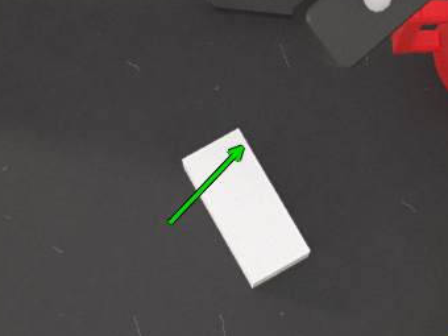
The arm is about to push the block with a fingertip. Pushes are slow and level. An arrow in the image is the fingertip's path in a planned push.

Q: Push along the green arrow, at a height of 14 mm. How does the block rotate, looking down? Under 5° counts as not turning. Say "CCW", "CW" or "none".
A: CW
